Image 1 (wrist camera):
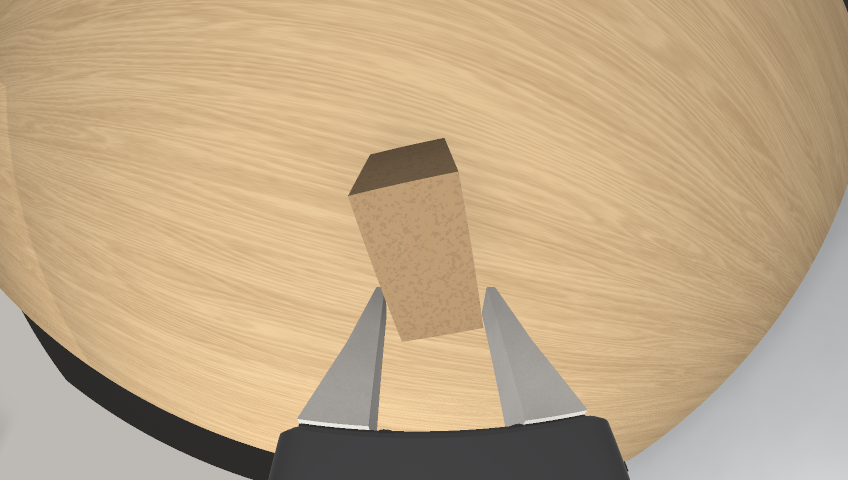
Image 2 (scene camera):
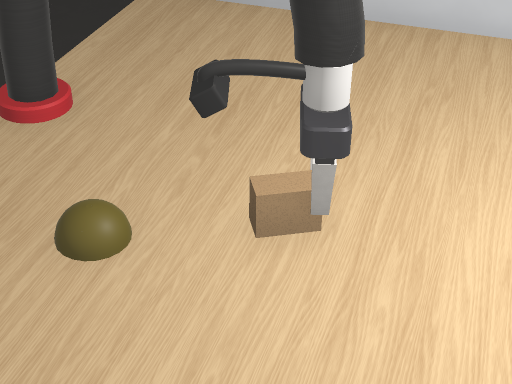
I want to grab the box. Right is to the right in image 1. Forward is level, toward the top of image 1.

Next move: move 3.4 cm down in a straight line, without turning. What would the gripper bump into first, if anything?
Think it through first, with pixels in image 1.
Path of the gripper's tip: (435, 300) to (432, 258)
Height above the table: 2.7 cm to -0.8 cm
After 2.7 cm, a finger hits the table at (478, 277).
Answer: The table
